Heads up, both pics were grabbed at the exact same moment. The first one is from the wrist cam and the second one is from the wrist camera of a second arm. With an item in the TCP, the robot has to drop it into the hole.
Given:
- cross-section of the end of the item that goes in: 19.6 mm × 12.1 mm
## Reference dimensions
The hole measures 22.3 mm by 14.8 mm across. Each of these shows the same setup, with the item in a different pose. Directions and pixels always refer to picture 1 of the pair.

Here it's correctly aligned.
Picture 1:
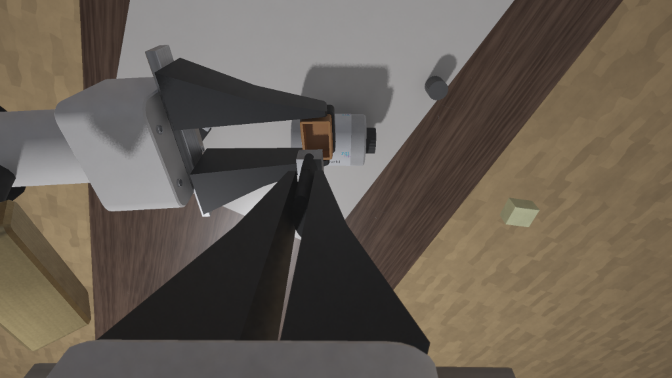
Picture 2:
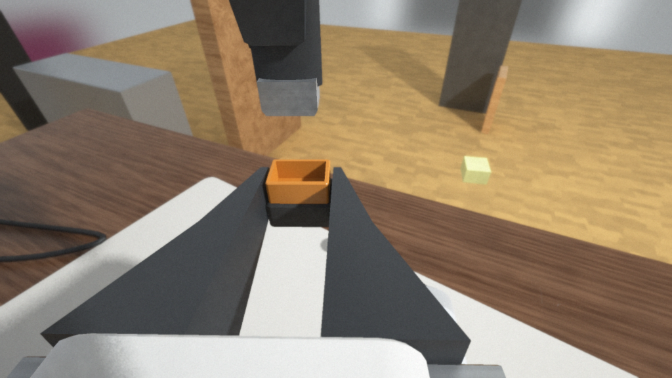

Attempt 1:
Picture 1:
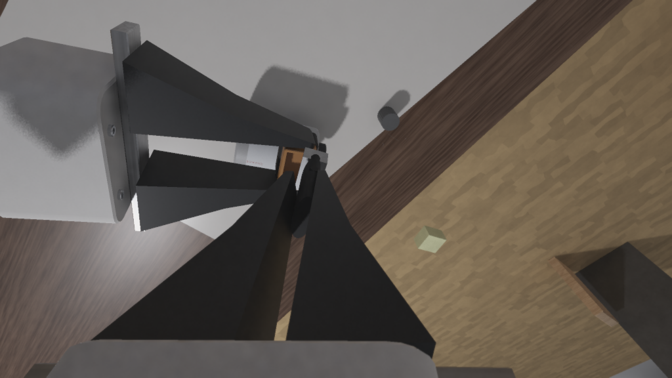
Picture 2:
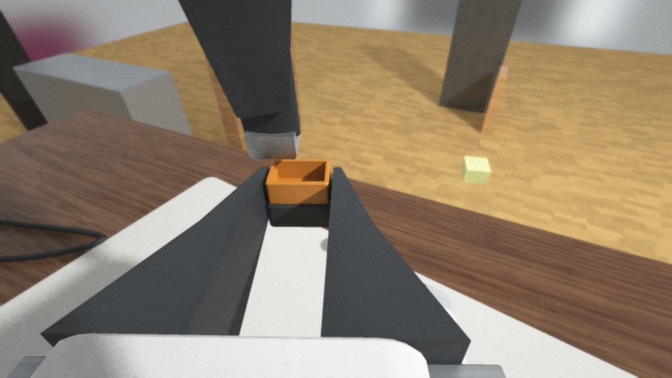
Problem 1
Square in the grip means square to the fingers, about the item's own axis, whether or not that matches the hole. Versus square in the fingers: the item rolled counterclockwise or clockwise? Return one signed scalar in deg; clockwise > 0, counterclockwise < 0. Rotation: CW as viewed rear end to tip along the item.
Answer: +19
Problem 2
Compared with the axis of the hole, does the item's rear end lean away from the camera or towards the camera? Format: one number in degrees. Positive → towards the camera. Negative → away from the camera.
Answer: +3
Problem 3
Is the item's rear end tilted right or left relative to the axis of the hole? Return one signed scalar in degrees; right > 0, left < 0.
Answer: -9
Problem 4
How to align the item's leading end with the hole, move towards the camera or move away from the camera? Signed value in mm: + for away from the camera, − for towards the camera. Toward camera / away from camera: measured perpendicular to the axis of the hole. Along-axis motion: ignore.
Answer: +7.8

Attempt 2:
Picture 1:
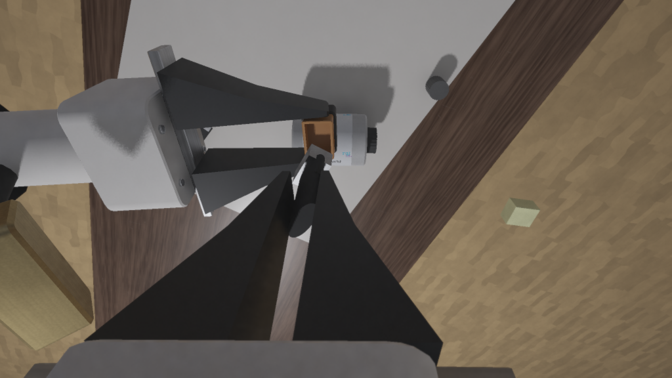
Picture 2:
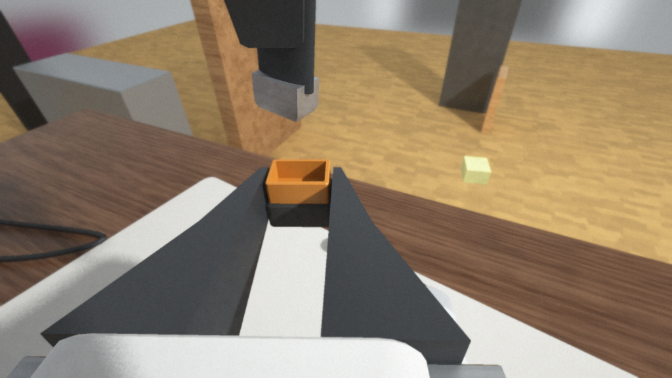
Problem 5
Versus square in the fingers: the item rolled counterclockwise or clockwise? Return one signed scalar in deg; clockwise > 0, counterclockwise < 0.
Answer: +31
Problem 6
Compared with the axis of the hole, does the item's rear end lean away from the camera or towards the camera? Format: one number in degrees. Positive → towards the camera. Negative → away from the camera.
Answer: -5
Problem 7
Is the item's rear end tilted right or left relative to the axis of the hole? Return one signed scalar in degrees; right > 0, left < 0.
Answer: -1
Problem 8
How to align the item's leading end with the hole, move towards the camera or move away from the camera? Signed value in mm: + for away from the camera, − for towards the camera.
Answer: +2.1
